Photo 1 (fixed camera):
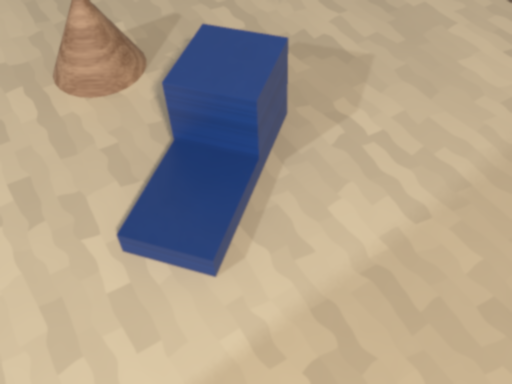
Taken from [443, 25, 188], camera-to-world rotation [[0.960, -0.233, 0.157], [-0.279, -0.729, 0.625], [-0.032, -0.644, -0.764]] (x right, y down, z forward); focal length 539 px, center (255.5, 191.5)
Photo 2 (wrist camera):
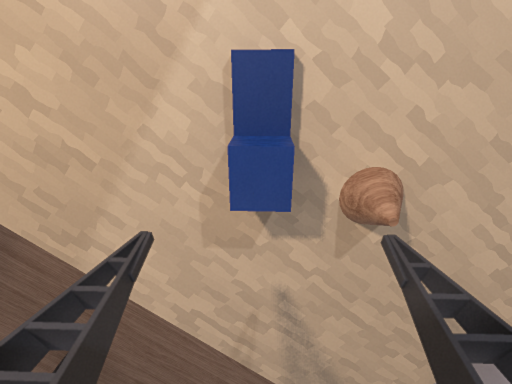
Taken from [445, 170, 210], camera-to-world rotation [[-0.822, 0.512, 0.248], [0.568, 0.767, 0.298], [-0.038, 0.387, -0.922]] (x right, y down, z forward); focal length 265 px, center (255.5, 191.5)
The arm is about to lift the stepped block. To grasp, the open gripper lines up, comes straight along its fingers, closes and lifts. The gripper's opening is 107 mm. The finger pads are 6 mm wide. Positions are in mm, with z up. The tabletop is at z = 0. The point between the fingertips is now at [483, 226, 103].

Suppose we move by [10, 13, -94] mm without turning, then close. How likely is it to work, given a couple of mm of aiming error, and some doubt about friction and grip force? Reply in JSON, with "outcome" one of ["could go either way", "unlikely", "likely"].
{"outcome": "could go either way"}

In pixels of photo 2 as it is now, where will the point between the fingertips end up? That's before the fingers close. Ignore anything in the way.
[264, 191]

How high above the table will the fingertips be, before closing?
8 mm

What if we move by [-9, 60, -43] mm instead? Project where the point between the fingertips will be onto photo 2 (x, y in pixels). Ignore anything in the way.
[326, 259]

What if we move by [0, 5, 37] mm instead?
[272, 304]

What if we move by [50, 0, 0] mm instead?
[185, 282]

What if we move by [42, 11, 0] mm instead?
[211, 289]

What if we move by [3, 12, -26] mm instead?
[272, 229]

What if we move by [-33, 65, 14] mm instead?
[403, 320]

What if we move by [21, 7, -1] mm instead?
[238, 265]

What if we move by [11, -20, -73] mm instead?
[238, 168]
